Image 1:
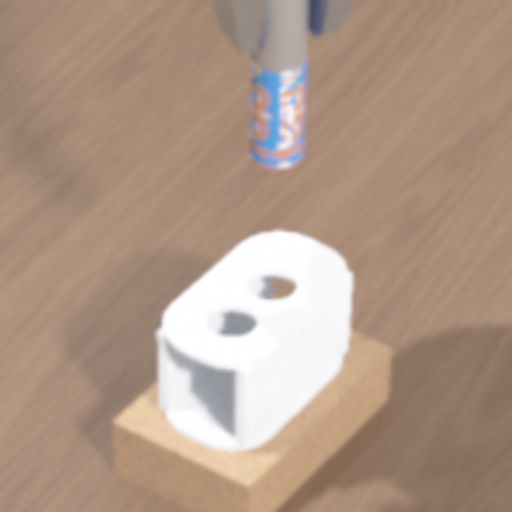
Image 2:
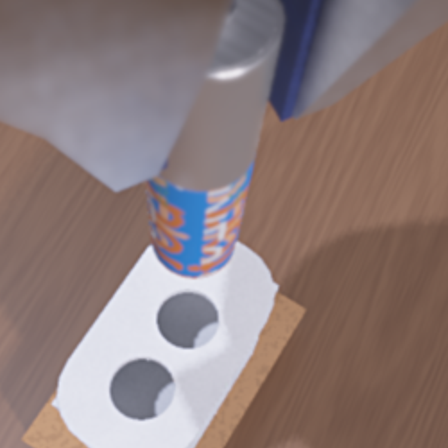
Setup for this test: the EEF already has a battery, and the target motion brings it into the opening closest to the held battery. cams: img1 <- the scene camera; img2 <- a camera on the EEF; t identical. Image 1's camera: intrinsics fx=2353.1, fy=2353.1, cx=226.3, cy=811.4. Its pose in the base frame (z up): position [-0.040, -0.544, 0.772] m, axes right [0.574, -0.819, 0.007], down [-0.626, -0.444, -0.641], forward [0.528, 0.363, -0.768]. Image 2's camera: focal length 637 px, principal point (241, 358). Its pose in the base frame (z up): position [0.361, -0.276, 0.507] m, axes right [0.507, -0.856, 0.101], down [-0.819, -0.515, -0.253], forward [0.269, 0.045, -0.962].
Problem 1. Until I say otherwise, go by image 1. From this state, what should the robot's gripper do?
It's lined up and straight, so slide it straight in.
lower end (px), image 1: (275, 154)
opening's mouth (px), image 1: (272, 285)
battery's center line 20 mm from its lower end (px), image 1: (277, 87)
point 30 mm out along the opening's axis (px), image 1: (274, 193)
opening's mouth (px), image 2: (187, 318)
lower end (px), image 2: (193, 240)
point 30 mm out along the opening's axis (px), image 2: (191, 268)
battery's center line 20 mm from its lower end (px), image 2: (197, 178)
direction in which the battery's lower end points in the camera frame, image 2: [-0.10, 0.25, 0.96]
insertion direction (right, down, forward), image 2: [-0.10, 0.25, 0.96]
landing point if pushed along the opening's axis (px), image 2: (188, 318)
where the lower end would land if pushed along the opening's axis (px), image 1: (272, 285)
